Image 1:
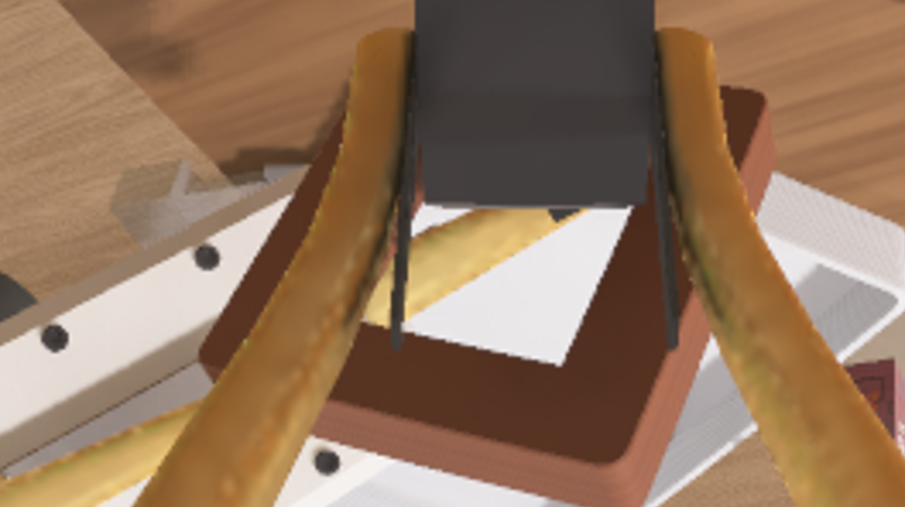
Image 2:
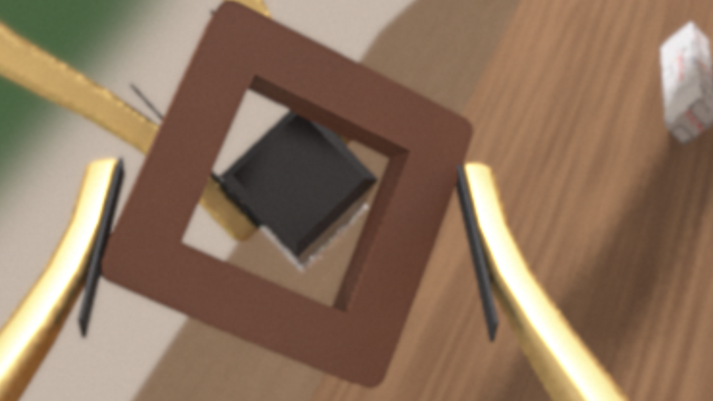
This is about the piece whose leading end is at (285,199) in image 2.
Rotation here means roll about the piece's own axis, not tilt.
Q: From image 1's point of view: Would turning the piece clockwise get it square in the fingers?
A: Yes

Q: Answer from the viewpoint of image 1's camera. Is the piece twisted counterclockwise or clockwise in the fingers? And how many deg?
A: Counterclockwise, 22.1°

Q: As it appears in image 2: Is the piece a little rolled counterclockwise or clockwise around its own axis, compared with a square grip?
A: Clockwise

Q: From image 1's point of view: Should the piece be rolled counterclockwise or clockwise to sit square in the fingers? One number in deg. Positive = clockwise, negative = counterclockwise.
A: +22.1
